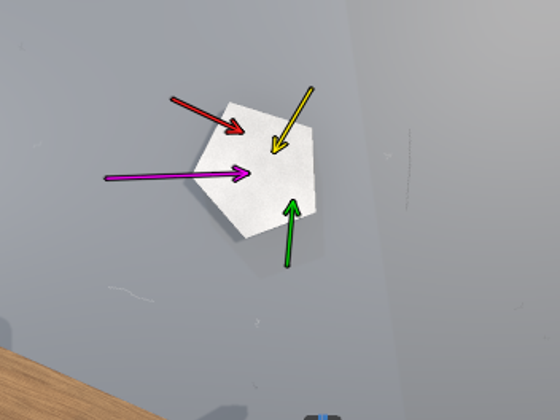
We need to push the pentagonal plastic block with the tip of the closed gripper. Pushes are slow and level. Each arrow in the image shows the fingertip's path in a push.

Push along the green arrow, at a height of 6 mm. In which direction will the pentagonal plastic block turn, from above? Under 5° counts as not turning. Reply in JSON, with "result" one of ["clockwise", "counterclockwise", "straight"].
{"result": "counterclockwise"}

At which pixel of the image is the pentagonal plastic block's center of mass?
[260, 172]

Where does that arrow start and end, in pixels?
From [287, 265] to [293, 201]
